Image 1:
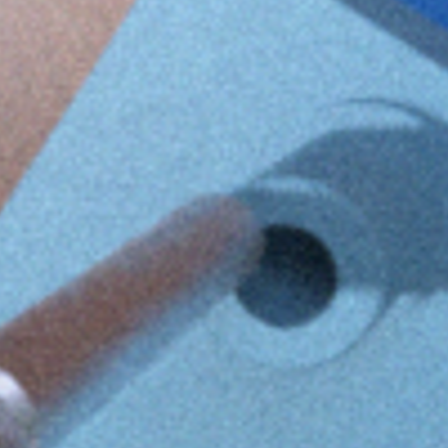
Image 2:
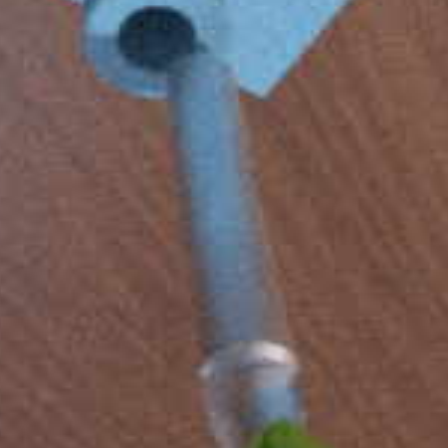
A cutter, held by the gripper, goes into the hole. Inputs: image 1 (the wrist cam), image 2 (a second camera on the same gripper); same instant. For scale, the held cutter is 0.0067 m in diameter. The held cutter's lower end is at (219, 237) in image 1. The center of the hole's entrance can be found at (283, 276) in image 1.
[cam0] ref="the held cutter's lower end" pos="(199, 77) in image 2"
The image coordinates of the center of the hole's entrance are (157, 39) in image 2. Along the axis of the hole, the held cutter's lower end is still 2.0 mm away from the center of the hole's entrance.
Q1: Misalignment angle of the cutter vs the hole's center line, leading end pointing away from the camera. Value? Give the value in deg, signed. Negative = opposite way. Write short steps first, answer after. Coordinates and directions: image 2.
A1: Leading end at (199, 77)
30 mm back along its center line: (238, 315)
If it were straight, that would be at (243, 324)
The difference has a component of 9.3 px nearer to the camera
At about 8.52 px/mm, that's 9.3 / 8.52 = 1.1 mm
Its rear end leans asin(1.1 / 30) = 2° that way, so its leading end points further from the camera
Answer: +2

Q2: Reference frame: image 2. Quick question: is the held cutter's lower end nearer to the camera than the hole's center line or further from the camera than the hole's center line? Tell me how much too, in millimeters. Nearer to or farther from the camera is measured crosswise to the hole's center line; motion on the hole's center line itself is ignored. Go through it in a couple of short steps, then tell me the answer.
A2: Image 2: leading end at (199, 77), hole at (157, 39)
Image 1: leading end at (219, 237), hole at (283, 276)
Let g be the gap along the axis, d the offset away from image 2's camera, and s the offset to the right in image 2
s ≈ 3.6 mm
In image 2 it looks 3.9 mm out along the axis: 0.57 g + 0.82 d - 0.03 s = 3.9
In image 1 it looks 1.4 mm out along the axis: 0.39 g - 0.58 d + 0.72 s = 1.4
Solving: g = 2.1 mm, d = 3.4 mm
Answer: Further, 3.4 mm

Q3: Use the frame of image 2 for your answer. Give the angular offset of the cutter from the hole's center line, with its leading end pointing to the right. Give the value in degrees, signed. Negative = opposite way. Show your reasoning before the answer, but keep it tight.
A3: Leading end at (199, 77)
30 mm back along its center line: (238, 315)
If it were straight, that would be at (243, 324)
The difference has a component of 3.2 px to the left
At about 13.84 px/mm, that's 3.2 / 13.84 = 0.2 mm
Its rear end leans asin(0.2 / 30) = 0° that way
Answer: 0
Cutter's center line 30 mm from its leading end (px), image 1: (24, 386)
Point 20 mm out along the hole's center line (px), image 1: (178, 364)
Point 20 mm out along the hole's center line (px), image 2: (171, 185)
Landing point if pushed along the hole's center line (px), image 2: (197, 65)
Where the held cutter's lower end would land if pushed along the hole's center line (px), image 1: (228, 230)
